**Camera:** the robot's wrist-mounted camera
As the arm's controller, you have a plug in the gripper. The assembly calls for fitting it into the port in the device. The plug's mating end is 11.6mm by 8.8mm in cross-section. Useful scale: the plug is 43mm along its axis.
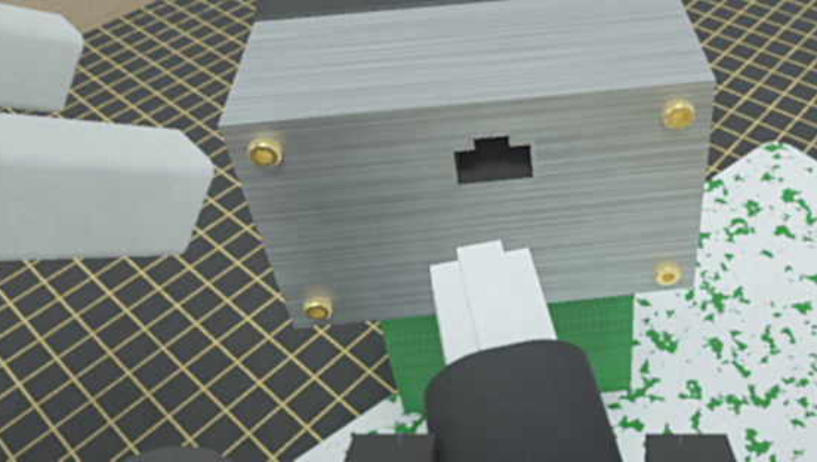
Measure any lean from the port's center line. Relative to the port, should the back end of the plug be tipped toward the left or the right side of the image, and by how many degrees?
Toward the left side, 9 degrees

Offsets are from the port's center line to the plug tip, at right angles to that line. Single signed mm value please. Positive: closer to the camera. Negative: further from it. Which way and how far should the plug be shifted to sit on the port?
-11.1

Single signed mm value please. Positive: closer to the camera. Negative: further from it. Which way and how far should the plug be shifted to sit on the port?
-11.1

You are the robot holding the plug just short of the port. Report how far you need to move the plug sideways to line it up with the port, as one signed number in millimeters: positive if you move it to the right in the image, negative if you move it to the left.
+2.6 mm

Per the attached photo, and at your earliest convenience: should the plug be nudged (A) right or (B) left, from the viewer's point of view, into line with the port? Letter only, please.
A

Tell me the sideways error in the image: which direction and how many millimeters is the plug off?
Left, 2.6 mm

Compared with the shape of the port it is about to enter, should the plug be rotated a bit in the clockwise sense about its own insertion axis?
No
